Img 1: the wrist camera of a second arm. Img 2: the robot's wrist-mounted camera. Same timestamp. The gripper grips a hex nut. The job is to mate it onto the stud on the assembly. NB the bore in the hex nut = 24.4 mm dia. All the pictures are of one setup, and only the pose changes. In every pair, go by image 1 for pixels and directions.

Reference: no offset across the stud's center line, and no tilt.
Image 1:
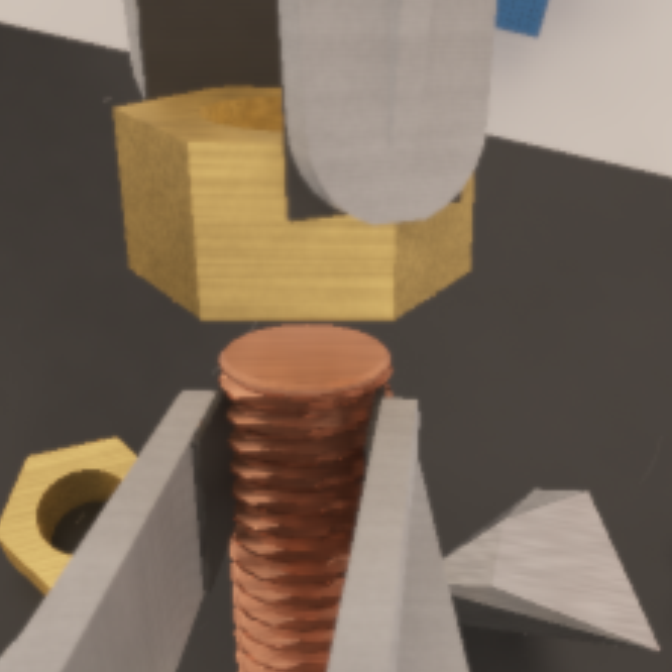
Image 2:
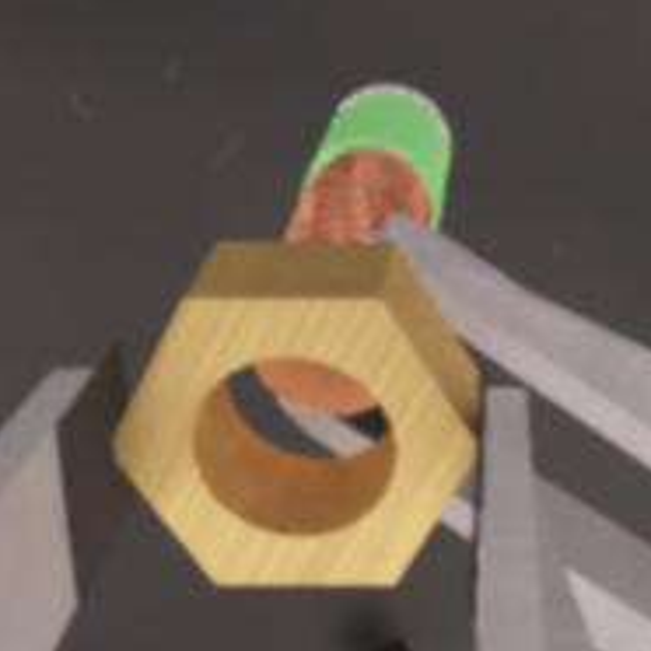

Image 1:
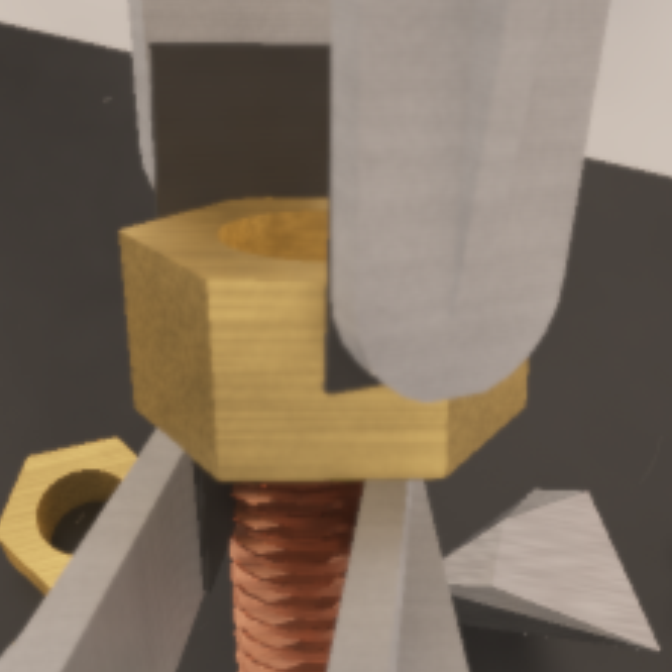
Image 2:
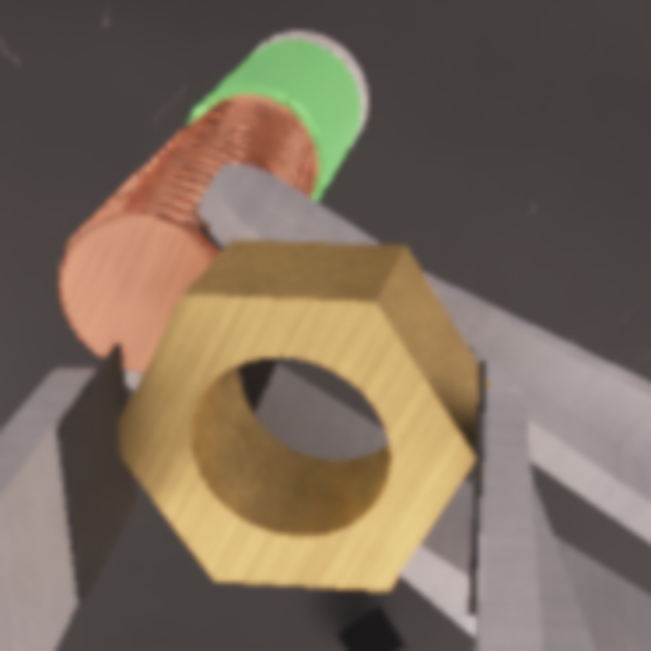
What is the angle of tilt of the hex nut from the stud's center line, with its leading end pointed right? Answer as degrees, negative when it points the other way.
0
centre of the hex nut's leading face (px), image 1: [335, 409]
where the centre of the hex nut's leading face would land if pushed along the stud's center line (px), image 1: [335, 435]
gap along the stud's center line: 3.3 mm

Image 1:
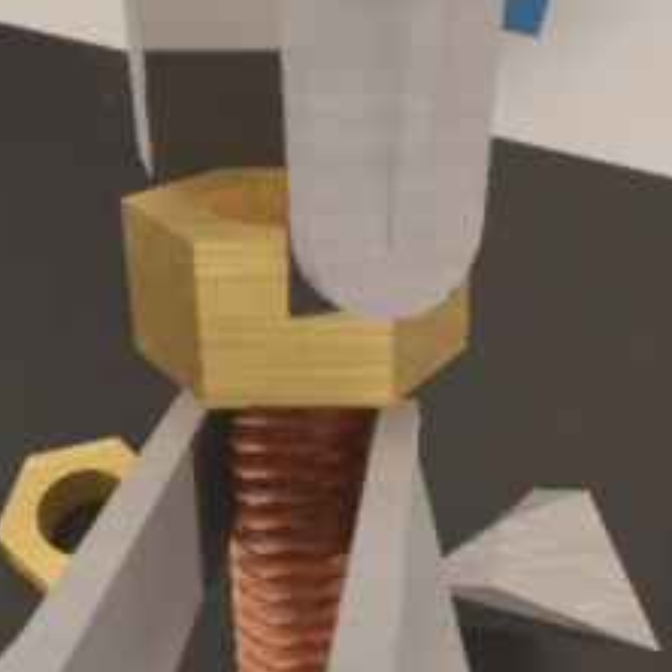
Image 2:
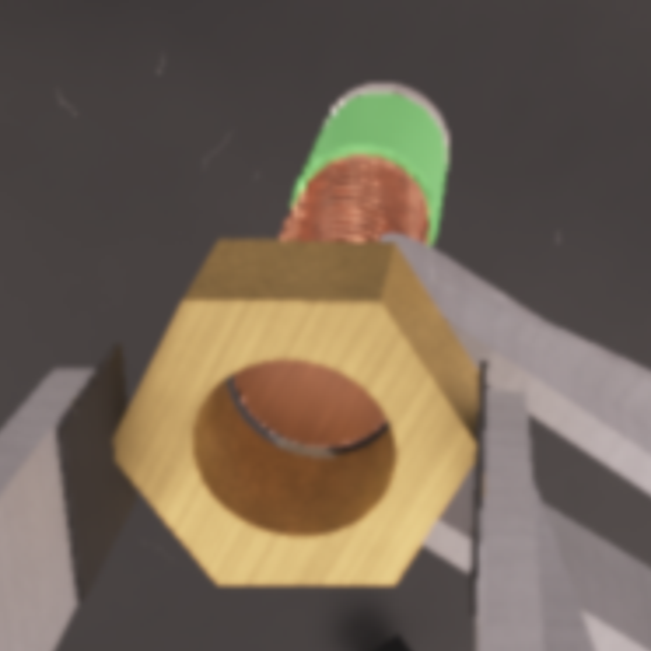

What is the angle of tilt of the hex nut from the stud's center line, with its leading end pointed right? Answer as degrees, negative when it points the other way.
0
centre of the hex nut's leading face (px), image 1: [304, 349]
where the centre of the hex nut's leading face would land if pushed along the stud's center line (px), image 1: [304, 352]
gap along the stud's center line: 0.4 mm

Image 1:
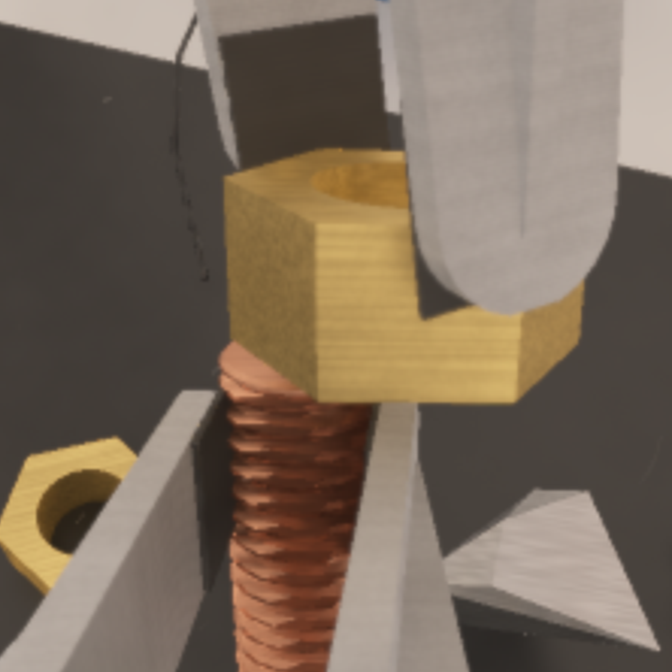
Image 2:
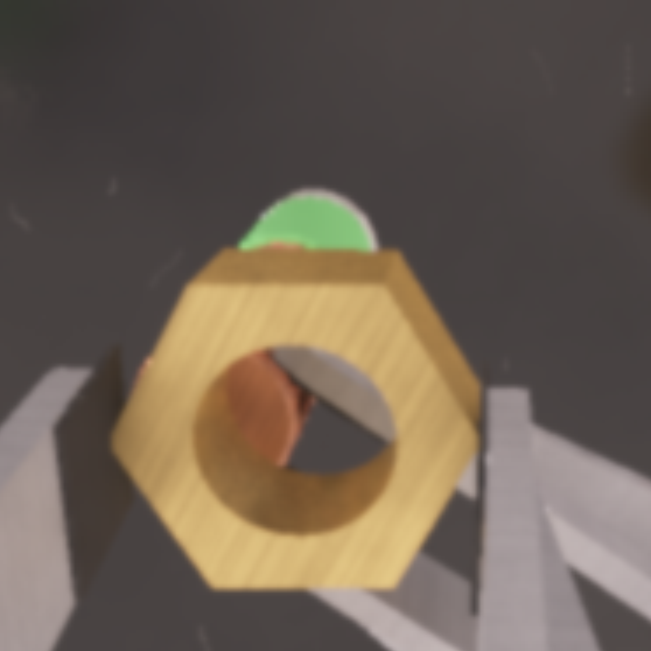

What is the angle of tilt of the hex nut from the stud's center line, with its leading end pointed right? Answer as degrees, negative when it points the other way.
-1
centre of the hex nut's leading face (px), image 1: [408, 343]
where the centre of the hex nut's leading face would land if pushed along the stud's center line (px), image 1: [407, 382]
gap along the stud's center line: 5.4 mm

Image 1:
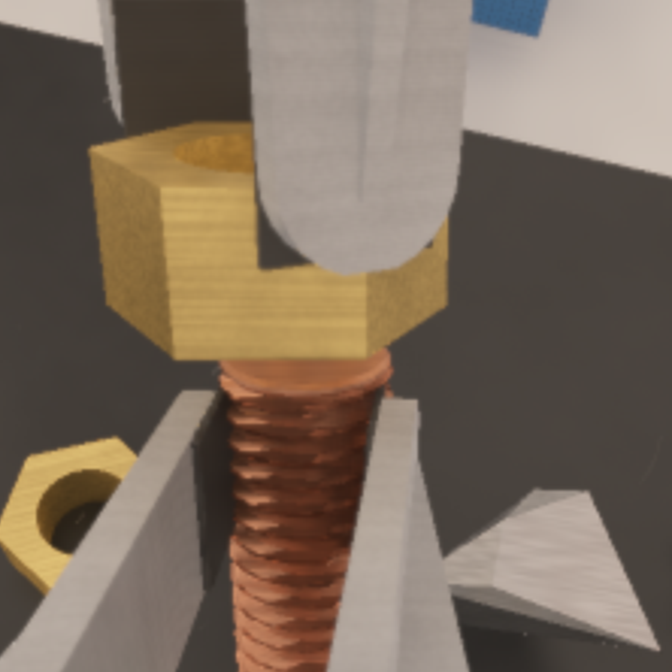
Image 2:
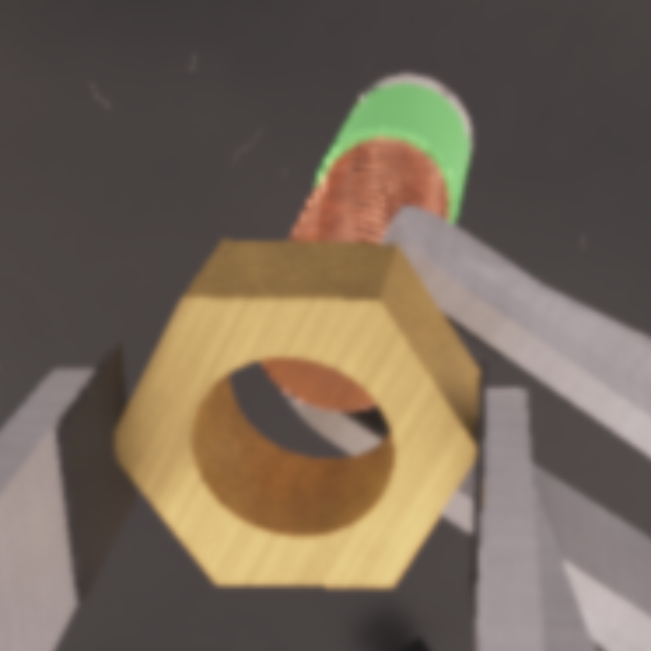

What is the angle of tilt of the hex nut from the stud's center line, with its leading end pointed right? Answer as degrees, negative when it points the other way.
0
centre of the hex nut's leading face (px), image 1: [280, 306]
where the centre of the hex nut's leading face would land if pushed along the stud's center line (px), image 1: [281, 353]
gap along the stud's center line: 6.7 mm
